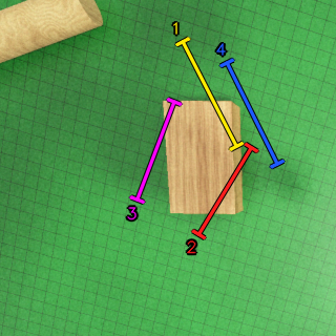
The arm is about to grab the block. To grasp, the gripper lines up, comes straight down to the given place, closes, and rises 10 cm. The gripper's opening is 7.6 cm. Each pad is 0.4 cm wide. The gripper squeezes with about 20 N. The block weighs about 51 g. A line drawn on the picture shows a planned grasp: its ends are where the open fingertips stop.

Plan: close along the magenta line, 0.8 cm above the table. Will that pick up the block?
No.
